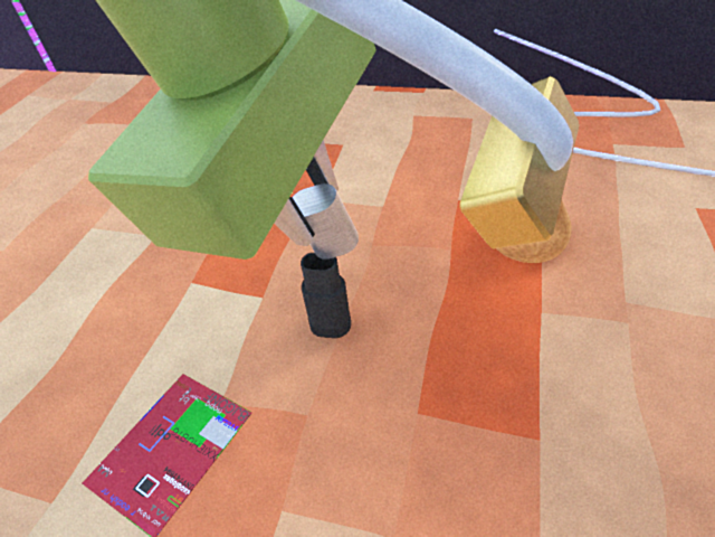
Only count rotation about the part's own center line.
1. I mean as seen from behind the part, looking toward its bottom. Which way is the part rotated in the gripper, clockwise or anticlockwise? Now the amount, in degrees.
Anticlockwise, 27°
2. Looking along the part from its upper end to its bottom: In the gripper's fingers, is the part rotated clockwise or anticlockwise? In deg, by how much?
Anticlockwise, 27°
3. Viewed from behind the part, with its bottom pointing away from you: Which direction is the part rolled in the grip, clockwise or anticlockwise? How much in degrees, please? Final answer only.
Anticlockwise, 27°
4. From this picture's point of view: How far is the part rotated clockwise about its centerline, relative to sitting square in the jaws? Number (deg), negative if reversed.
-27
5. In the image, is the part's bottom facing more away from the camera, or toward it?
Away
